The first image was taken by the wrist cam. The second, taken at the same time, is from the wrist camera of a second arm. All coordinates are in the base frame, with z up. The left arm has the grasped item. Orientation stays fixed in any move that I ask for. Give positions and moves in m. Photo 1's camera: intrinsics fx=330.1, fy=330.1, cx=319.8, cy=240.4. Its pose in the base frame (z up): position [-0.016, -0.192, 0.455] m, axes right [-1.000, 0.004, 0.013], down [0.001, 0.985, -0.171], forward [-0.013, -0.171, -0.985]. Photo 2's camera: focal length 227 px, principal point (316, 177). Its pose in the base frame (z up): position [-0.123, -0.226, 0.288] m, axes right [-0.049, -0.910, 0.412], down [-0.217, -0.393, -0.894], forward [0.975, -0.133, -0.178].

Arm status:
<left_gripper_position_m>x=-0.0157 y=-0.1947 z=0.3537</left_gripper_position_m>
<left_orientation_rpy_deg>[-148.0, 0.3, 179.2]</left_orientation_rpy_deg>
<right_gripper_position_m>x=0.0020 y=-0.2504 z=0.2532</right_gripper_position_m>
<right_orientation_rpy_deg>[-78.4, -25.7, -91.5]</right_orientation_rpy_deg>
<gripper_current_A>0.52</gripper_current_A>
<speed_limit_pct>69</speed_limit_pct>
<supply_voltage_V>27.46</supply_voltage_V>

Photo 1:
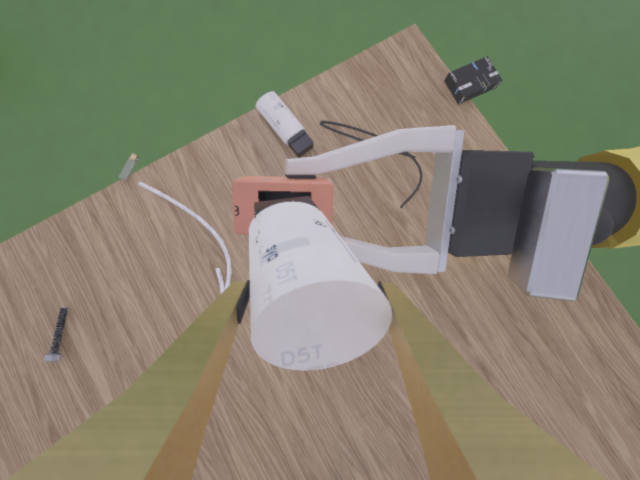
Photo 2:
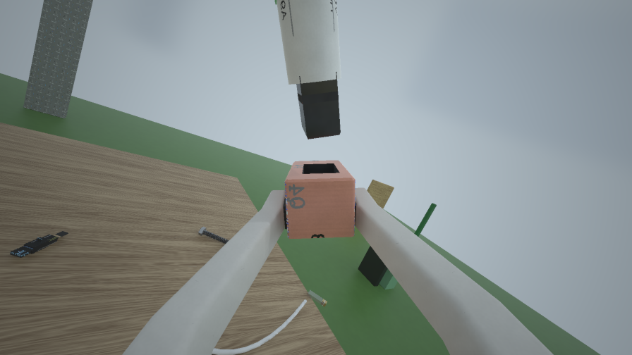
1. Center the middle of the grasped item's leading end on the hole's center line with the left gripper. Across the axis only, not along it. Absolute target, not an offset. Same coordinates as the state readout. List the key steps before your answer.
Now at x=-0.0157 y=-0.1947 z=0.3537
Move by x=0.0010 y=0.0002 z=-0.0001
x: -0.0157 + 0.0010 = -0.0147
y: -0.1947 + 0.0002 = -0.1945
z: 0.3537 - 0.0001 = 0.3536
Answer: x=-0.0147 y=-0.1945 z=0.3536
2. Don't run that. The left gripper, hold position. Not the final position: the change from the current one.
x=0.0000 y=0.0000 z=0.0000
